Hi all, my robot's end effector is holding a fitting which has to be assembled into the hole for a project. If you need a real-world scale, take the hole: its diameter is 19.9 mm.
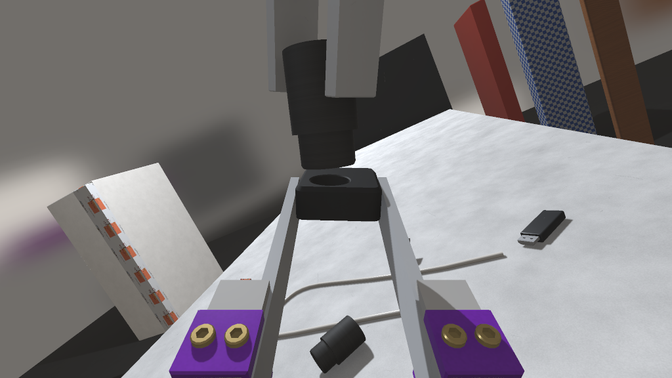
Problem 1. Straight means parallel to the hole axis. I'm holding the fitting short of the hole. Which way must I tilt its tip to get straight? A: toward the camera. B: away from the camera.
B

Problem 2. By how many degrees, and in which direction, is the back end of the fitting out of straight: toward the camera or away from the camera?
6°, away from the camera

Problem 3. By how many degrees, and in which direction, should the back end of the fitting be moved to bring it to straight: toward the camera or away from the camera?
6°, toward the camera

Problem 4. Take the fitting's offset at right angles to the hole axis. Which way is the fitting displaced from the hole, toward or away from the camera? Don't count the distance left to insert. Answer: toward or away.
toward

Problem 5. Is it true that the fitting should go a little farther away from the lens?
Yes

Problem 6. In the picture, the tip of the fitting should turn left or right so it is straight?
left

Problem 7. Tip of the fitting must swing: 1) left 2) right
1

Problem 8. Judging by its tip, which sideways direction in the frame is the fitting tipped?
Right
